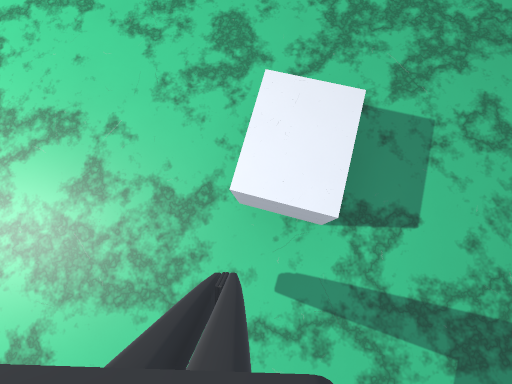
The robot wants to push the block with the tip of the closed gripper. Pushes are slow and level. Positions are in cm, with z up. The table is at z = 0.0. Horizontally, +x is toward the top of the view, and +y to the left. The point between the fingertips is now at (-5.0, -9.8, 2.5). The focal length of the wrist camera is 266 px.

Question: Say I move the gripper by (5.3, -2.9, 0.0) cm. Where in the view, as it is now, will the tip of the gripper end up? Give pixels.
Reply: (280, 182)

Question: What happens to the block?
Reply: It slides along with almost no turn.

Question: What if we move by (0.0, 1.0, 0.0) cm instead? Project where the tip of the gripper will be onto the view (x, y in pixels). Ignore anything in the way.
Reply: (207, 282)

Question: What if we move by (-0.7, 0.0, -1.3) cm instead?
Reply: (229, 291)

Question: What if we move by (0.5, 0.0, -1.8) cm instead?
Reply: (230, 269)

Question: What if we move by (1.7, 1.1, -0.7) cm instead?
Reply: (208, 247)
